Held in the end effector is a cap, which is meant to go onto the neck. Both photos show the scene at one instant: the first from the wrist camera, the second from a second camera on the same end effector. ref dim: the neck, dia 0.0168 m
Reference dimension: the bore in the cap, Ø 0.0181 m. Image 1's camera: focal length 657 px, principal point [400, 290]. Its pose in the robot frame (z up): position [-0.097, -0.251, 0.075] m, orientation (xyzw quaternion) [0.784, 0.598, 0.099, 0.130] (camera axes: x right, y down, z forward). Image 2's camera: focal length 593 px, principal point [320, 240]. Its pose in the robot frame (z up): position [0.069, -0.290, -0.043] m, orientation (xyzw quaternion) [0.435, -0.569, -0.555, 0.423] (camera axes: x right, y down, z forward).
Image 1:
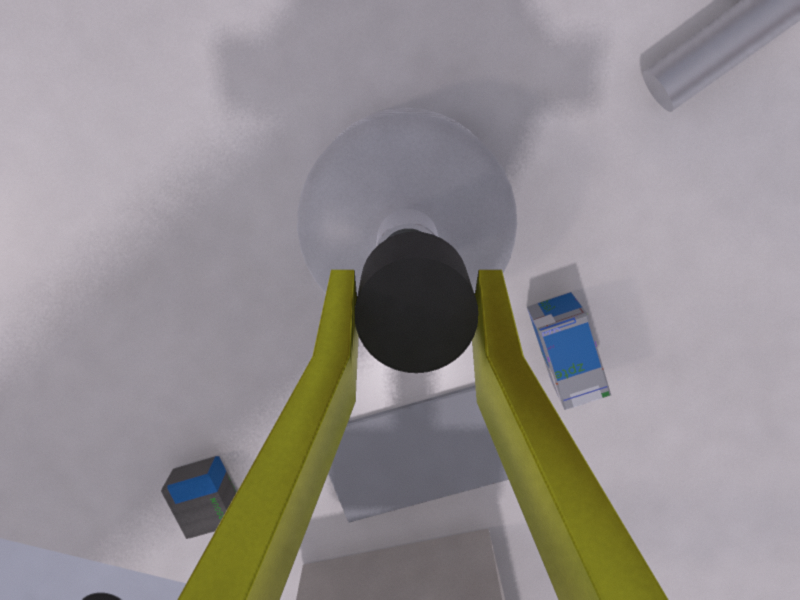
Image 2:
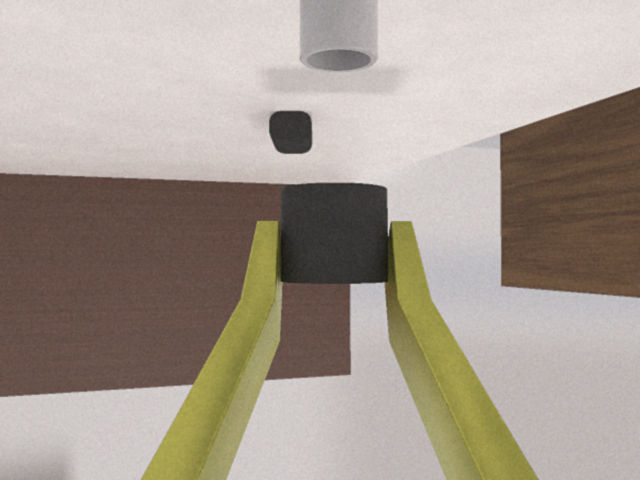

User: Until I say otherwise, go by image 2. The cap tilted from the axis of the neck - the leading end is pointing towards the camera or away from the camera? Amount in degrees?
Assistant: 0 deg
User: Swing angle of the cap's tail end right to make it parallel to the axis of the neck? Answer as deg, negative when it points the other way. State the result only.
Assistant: 0
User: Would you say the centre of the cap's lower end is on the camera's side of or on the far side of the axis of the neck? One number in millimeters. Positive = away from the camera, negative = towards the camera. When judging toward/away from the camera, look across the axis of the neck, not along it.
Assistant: 1
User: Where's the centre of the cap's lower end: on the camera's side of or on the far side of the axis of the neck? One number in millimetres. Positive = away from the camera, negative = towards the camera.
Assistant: 1
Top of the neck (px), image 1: [408, 254]
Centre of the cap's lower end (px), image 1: [414, 283]
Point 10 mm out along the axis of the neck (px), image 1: [408, 266]
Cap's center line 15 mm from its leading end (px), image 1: [415, 308]
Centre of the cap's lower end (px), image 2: [334, 188]
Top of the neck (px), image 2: [338, 60]
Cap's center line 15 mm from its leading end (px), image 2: [334, 258]
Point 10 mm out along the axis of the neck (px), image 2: [338, 107]
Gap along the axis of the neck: 27 mm
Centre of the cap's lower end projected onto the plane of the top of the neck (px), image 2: [334, 62]
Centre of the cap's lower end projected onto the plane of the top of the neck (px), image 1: [412, 249]
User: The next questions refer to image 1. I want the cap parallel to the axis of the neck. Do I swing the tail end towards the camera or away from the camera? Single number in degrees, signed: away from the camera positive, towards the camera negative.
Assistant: 0
